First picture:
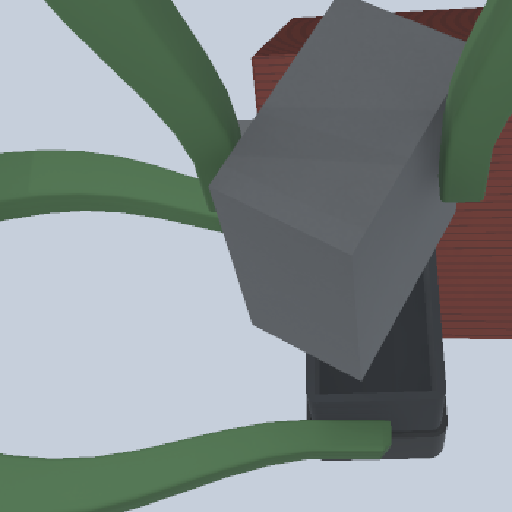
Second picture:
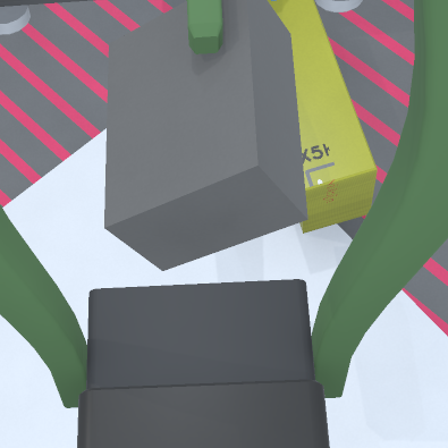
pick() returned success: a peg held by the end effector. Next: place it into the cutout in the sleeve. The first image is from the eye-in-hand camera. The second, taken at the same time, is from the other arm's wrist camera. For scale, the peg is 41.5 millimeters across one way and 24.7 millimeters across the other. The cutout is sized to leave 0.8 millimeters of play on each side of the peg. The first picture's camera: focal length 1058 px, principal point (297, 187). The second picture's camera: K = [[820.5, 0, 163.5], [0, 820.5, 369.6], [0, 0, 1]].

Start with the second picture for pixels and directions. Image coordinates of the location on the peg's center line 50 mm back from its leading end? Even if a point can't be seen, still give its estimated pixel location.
(200, 62)
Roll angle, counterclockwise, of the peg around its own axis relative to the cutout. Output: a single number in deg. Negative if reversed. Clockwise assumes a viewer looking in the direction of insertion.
-30
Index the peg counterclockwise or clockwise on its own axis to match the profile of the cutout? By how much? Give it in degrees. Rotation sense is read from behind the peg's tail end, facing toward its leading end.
Counterclockwise, 30°
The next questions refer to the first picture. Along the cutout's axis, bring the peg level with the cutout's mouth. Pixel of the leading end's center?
(358, 309)
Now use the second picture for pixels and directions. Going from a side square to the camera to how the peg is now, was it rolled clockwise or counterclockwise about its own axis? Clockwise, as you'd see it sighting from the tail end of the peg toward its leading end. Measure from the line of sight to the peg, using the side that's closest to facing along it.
Clockwise
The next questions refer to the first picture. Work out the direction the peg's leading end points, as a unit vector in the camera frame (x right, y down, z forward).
[0.08, 0.47, 0.88]
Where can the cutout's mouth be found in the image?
(371, 299)
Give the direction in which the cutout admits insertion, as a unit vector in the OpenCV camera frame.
[0.07, 0.48, 0.87]
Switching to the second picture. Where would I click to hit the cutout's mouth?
(198, 316)
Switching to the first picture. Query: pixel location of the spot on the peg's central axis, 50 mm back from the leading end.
(347, 141)
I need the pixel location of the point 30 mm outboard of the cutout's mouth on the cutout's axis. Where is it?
(370, 240)
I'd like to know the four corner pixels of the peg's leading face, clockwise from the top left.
(351, 164), (455, 211), (361, 381), (252, 324)
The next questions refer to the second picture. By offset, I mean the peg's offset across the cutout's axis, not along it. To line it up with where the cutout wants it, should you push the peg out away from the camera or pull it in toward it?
Push out
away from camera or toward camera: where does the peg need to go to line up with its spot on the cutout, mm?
away from camera, 3.1 mm
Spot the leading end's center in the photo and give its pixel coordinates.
(205, 223)
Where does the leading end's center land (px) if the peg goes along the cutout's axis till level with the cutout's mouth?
(208, 309)
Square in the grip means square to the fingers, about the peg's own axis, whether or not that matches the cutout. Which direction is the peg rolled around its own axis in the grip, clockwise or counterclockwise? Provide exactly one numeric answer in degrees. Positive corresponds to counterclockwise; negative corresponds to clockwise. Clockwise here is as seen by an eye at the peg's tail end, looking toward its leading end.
-30
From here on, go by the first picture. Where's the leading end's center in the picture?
(355, 266)
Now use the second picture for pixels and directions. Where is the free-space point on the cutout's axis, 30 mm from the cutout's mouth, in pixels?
(194, 207)
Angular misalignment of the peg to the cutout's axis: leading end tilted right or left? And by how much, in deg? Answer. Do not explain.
0°
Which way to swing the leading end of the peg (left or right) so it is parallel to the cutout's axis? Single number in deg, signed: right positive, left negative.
0
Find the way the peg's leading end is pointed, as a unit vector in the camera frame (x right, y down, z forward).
[0.01, 0.92, -0.40]
